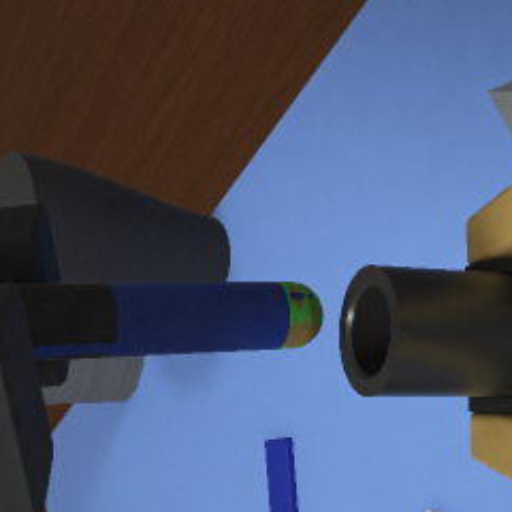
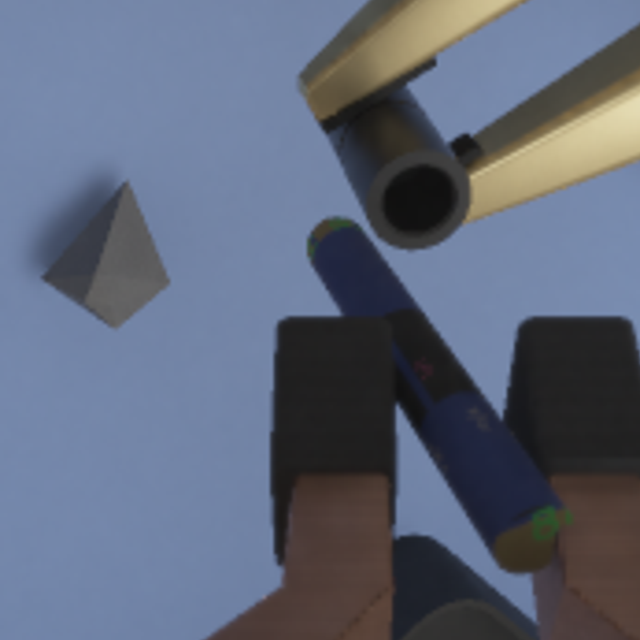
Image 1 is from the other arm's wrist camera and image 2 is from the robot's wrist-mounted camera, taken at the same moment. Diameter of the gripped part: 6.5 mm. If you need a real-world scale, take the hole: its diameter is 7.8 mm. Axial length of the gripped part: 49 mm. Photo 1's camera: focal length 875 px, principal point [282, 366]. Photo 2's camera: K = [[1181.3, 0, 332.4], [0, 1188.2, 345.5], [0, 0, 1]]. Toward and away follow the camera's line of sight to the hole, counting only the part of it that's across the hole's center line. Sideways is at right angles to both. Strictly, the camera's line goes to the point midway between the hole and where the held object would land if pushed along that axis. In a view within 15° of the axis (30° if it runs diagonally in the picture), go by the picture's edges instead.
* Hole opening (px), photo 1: [367, 331]
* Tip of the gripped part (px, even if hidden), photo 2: [328, 234]
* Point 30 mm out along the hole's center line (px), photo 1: [6, 320]
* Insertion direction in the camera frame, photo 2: [-0.19, -0.53, 0.83]
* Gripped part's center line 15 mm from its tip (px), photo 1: [173, 318]
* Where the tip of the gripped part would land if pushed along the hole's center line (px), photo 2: [328, 233]
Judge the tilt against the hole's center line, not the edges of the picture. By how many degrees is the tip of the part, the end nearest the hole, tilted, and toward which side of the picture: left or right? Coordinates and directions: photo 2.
6° to the left
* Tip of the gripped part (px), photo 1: [318, 314]
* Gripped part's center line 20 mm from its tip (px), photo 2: [394, 333]
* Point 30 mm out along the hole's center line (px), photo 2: [508, 356]
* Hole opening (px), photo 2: [419, 201]
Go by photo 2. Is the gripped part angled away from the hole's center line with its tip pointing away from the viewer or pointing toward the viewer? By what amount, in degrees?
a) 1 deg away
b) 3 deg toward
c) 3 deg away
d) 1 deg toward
b
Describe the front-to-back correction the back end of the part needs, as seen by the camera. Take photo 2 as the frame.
Leaning toward the camera
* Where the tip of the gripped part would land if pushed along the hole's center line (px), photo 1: [320, 314]
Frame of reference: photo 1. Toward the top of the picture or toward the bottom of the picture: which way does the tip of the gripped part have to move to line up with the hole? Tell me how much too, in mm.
1.4 mm down
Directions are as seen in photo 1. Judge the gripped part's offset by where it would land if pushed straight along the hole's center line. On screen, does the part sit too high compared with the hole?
Yes
